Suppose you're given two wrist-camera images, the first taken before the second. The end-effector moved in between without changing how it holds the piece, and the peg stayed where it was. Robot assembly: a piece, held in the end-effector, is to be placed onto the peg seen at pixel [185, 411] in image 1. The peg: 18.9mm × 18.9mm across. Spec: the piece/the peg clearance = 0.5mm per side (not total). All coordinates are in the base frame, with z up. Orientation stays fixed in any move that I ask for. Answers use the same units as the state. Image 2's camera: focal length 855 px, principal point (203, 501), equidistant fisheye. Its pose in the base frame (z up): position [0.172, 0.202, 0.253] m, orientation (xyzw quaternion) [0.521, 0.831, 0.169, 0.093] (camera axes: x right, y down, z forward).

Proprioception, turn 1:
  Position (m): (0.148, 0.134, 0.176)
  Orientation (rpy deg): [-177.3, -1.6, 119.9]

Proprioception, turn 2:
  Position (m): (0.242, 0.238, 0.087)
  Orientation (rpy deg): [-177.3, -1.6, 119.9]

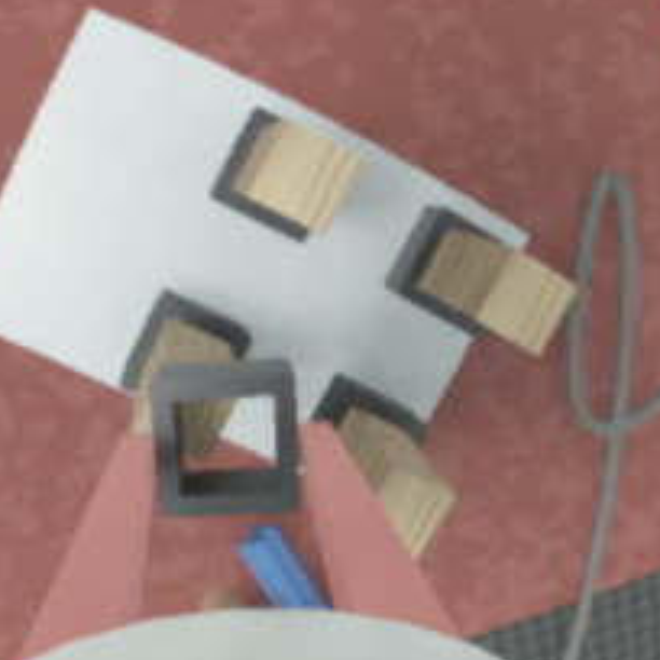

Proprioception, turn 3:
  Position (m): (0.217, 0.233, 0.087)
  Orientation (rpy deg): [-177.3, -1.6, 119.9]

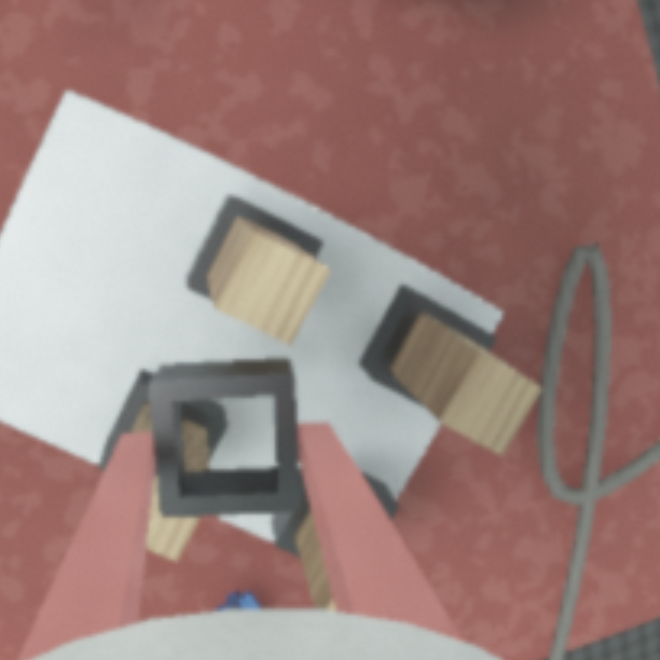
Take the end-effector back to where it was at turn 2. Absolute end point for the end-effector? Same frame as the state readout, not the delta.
(0.242, 0.238, 0.087)
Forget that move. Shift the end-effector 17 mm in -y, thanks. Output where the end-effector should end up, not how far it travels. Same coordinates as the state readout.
(0.217, 0.216, 0.087)
